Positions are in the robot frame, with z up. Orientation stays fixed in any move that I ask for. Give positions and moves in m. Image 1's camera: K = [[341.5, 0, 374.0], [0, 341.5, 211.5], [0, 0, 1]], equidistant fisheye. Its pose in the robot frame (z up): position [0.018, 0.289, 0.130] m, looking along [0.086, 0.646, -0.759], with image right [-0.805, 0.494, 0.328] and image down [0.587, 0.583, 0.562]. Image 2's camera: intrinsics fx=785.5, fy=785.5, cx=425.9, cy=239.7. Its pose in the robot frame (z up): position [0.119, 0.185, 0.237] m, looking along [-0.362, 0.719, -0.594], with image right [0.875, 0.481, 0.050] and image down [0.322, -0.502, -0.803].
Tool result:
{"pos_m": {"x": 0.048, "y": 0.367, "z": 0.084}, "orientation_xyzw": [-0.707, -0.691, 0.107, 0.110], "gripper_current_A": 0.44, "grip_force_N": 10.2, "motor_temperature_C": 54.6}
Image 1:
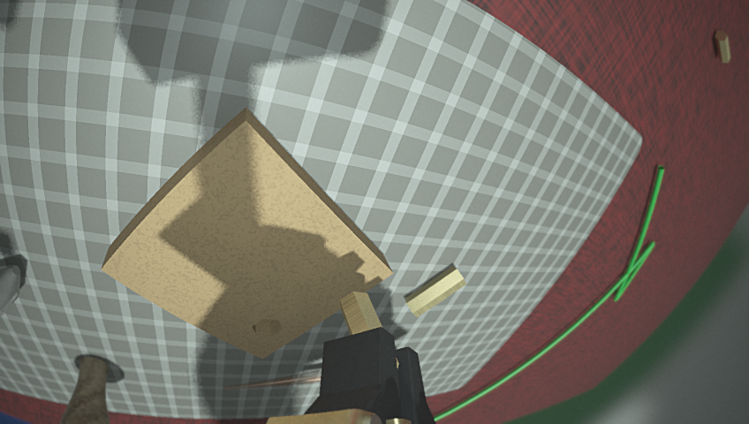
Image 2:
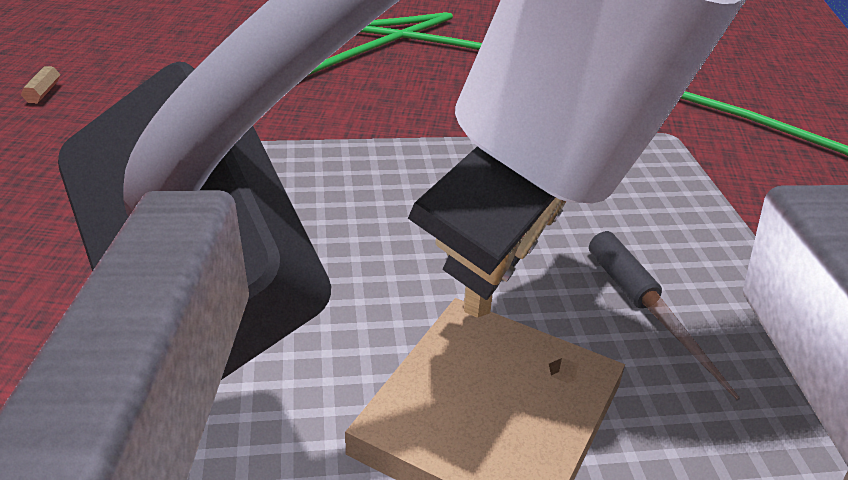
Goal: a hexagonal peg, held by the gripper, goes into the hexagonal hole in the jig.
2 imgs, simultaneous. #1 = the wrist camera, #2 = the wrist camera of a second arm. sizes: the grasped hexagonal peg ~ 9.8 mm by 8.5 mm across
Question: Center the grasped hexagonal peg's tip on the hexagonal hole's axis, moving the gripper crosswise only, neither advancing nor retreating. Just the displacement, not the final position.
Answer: {"x": 0.033, "y": -0.002, "z": 0.000}
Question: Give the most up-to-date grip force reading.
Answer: 10.2 N
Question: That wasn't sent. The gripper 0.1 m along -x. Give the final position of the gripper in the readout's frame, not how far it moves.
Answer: {"x": -0.052, "y": 0.367, "z": 0.084}
